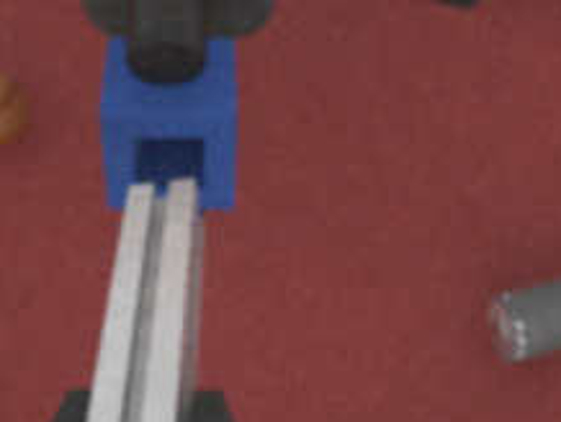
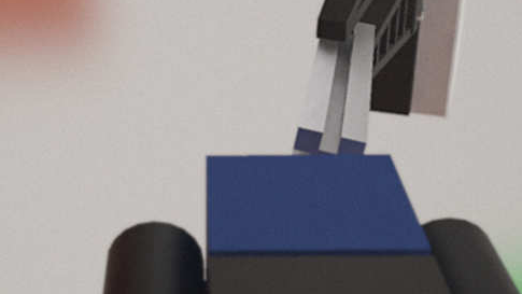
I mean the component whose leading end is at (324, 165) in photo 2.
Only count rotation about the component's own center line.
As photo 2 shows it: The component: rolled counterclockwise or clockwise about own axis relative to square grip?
Clockwise

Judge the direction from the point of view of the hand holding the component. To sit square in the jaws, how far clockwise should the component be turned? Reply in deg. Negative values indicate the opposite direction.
9

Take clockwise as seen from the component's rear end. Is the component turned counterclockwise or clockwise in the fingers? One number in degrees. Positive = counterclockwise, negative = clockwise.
9
